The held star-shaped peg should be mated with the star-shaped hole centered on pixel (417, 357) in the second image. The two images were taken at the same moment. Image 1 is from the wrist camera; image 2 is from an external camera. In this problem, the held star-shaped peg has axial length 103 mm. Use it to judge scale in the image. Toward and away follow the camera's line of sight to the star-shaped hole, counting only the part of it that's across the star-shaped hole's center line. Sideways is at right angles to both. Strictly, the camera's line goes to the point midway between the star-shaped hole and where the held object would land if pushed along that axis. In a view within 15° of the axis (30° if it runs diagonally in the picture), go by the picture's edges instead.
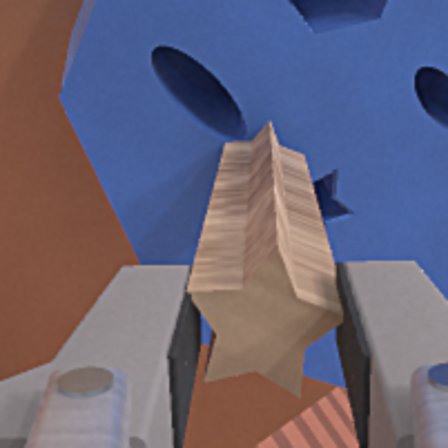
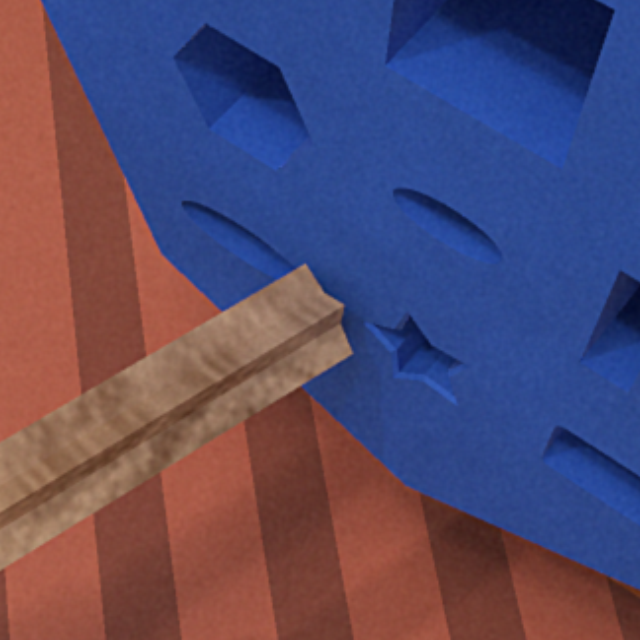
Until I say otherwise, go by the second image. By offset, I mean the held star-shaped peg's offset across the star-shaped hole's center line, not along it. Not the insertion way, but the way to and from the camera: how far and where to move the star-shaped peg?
5.3 mm closer to the camera
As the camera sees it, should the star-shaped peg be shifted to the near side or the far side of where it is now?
the near side
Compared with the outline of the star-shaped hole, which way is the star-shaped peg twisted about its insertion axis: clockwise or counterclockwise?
It's twisted counterclockwise.
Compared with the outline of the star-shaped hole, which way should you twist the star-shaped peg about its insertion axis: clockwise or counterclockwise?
Twist it clockwise.
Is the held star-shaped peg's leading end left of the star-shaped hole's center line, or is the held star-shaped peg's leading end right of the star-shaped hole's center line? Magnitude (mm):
19.1 mm left
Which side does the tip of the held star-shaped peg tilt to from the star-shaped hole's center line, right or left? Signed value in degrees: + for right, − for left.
16
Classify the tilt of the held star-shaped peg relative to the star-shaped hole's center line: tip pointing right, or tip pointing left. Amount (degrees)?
16 degrees right
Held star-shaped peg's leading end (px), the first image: [262, 161]
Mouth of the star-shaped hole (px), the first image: [310, 208]
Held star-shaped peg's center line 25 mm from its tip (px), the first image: [262, 184]
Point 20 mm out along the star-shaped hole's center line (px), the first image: [327, 248]
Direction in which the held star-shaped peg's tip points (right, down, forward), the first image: [0.04, -0.32, 0.95]
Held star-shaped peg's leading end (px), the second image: [322, 310]
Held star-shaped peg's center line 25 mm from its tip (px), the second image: [214, 375]
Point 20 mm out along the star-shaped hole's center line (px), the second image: [353, 432]
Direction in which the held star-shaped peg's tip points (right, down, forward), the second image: [0.81, -0.51, 0.28]
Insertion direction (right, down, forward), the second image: [0.62, -0.71, 0.33]
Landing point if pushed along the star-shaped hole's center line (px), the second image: [331, 300]
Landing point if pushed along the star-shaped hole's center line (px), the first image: [260, 156]
